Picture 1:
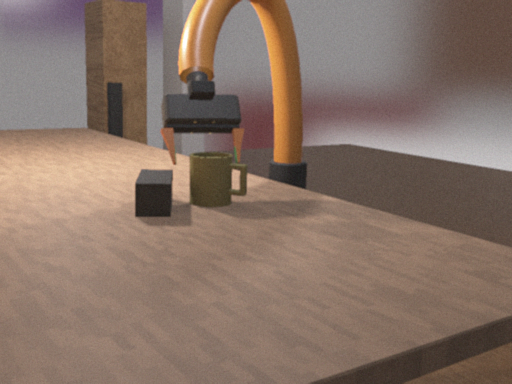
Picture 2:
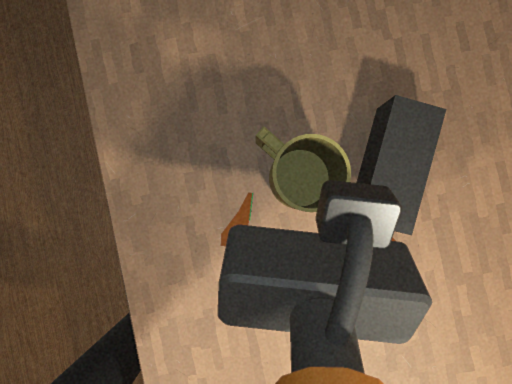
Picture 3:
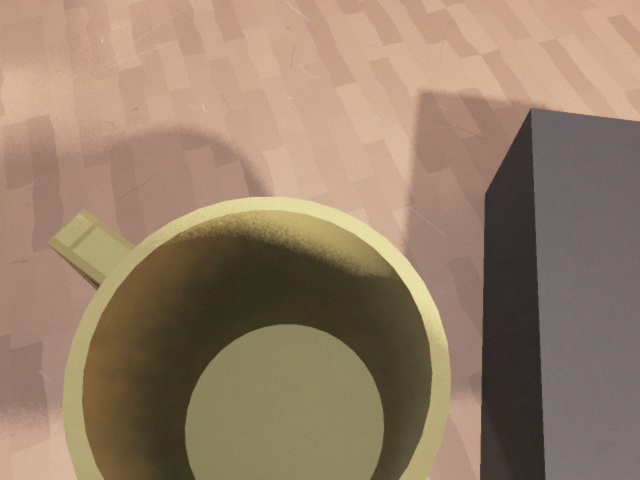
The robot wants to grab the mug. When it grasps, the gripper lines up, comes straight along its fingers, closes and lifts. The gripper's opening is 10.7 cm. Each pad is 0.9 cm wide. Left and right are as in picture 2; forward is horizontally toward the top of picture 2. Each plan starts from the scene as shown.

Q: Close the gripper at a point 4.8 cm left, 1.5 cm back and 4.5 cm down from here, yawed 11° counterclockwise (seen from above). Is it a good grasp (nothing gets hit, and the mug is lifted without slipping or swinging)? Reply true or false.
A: false

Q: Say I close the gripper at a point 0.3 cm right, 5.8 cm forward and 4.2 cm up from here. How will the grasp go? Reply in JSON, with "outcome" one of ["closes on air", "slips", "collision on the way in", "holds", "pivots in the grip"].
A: {"outcome": "closes on air"}

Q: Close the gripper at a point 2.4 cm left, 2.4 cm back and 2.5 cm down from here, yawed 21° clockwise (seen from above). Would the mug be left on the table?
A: Yes

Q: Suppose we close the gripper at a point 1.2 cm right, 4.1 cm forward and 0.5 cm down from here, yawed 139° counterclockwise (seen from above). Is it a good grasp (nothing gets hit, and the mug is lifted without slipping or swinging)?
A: Yes

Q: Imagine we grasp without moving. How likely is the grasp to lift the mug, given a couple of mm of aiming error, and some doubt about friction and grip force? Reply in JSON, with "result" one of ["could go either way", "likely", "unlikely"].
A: {"result": "unlikely"}

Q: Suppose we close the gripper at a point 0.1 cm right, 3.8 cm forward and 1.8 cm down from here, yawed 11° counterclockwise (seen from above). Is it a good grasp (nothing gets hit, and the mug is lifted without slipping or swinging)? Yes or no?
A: Yes
